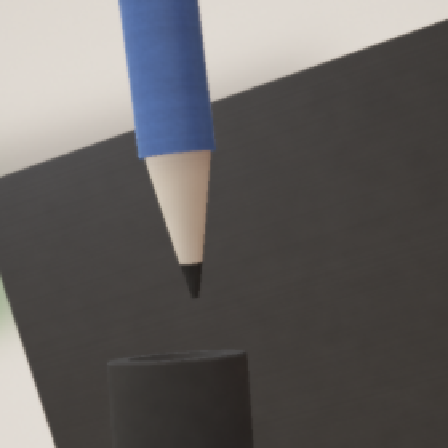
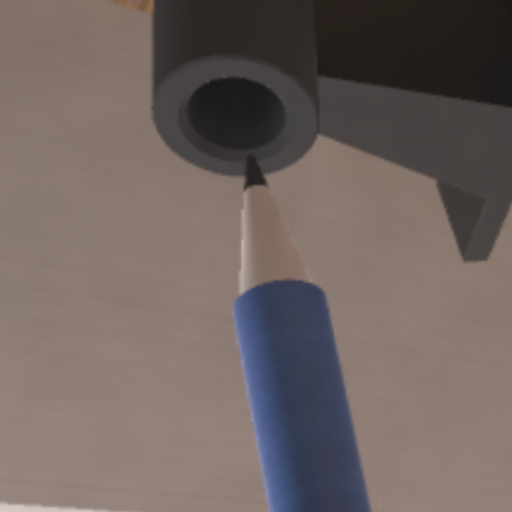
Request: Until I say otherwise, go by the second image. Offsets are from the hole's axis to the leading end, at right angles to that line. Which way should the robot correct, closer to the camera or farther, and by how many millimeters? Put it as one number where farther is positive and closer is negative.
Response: +3.4 mm
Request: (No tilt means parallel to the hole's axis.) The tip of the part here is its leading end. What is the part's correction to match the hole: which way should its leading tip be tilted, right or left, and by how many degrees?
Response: Right, 8 degrees
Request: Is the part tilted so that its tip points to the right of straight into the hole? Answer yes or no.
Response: no
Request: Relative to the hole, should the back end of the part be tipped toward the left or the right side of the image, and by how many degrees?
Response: Toward the left side, 8 degrees
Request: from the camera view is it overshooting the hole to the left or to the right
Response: to the right
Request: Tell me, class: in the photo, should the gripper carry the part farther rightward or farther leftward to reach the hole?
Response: It should carry it farther leftward.
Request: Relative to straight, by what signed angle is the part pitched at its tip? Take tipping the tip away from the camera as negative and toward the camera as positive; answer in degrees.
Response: +4°
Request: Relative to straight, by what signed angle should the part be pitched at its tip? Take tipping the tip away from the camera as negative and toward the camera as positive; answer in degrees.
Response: -4°
